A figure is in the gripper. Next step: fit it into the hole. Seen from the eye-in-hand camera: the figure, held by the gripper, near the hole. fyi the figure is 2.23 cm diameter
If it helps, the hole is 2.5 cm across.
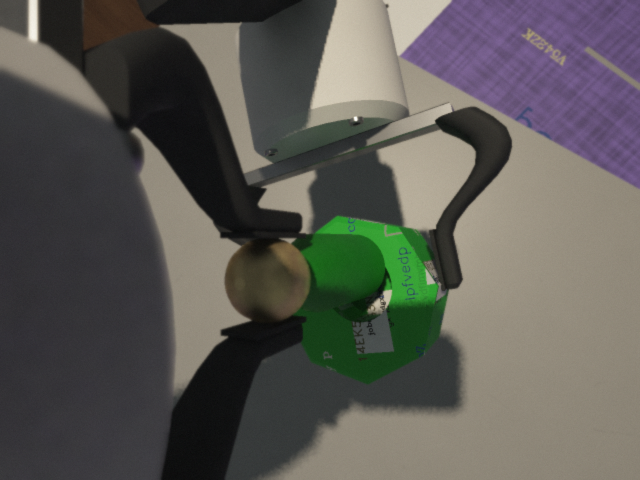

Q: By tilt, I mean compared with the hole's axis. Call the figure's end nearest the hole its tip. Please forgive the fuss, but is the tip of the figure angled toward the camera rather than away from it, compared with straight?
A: Yes
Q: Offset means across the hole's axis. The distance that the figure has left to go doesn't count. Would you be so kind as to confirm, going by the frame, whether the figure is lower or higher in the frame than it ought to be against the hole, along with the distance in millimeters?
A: Higher, 6.8 mm
